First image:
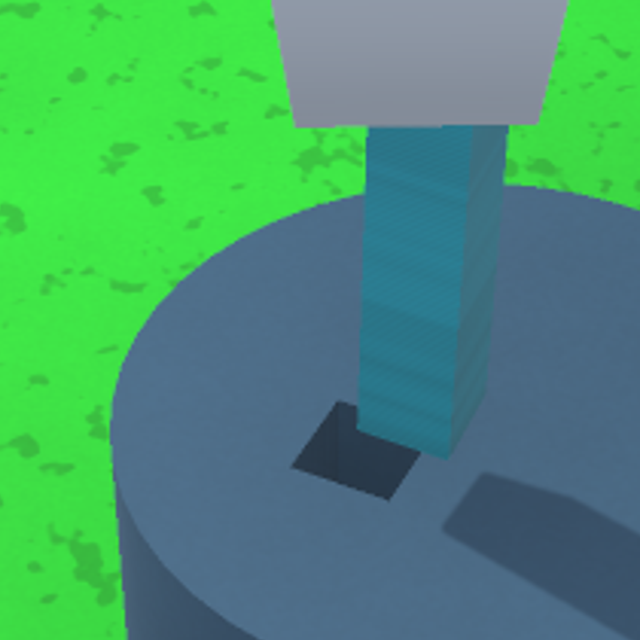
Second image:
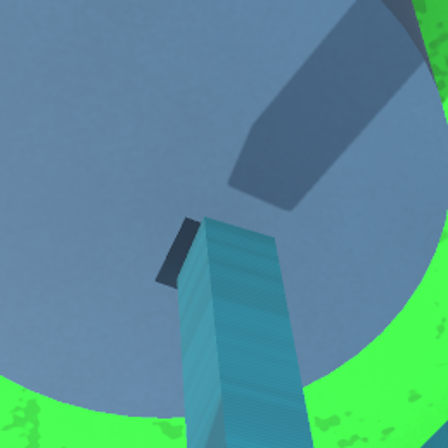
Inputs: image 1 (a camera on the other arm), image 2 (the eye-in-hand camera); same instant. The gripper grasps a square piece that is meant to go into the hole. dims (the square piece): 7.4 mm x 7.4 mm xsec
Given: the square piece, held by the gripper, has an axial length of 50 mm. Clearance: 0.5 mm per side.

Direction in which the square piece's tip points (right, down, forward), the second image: [-0.14, -0.40, 0.91]
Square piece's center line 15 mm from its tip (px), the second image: x=236, y=343
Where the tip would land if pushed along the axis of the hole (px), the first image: x=419, y=468
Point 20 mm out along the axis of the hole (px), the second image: x=201, y=383
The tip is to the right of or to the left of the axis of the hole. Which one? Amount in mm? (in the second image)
1.8 mm right
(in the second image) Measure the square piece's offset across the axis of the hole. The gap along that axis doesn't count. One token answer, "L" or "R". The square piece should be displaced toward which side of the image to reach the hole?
L
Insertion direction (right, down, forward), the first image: [0.01, 0.71, 0.71]
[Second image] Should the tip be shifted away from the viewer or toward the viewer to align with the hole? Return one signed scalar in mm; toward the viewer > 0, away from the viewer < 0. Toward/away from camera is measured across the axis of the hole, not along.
-4.5
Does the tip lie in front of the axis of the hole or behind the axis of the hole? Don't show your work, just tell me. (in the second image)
In front
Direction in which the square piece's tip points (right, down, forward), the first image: [-0.01, 0.65, 0.76]
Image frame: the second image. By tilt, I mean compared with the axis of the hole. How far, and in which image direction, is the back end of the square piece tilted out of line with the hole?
4° to the right
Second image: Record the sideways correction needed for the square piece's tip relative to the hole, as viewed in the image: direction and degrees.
Right, 4°
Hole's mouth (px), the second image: x=207, y=263
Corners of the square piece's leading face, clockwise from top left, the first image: x=399, y=375, x=476, y=401, x=444, y=458, x=366, y=431
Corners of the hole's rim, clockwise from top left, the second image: x=185, y=217, x=261, y=244, x=228, y=307, x=154, y=281
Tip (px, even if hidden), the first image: x=421, y=416
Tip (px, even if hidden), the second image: x=225, y=255
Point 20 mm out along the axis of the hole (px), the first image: x=365, y=251
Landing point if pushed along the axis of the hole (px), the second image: x=226, y=226
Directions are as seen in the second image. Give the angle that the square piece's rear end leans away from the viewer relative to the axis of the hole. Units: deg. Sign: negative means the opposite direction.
-1
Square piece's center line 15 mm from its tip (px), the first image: x=429, y=275
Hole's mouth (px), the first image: x=363, y=449
